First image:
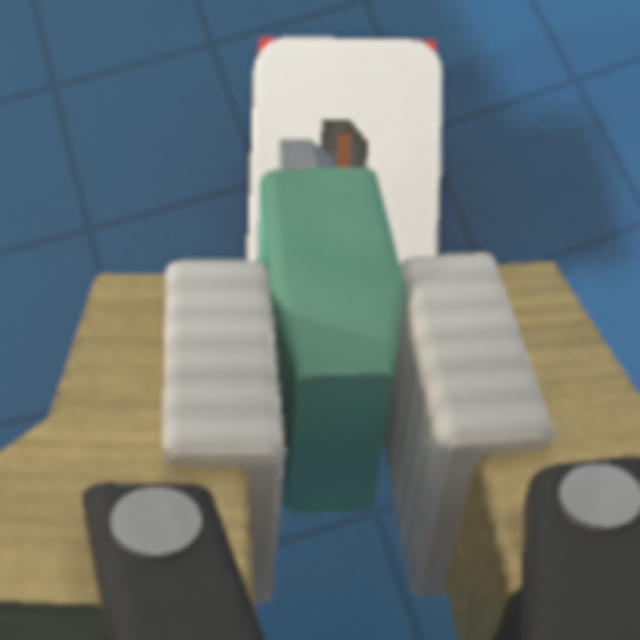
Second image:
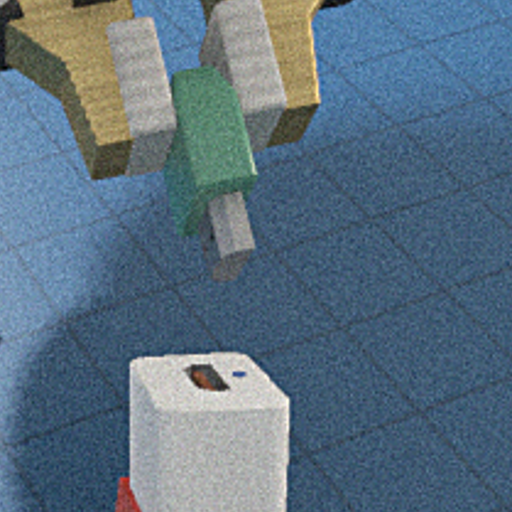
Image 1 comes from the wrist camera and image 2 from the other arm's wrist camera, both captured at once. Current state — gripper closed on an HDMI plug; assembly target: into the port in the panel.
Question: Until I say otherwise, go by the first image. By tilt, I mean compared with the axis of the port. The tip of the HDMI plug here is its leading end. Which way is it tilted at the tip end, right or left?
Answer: left
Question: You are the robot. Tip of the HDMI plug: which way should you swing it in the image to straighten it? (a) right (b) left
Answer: a
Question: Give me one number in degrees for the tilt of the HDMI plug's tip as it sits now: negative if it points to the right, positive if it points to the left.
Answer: +6°
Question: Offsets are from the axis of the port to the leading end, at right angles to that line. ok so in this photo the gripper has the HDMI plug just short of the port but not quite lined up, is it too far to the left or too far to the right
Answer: too far to the left
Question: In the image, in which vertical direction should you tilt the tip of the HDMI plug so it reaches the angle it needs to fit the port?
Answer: Down
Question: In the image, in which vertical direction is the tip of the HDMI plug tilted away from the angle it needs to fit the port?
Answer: Up
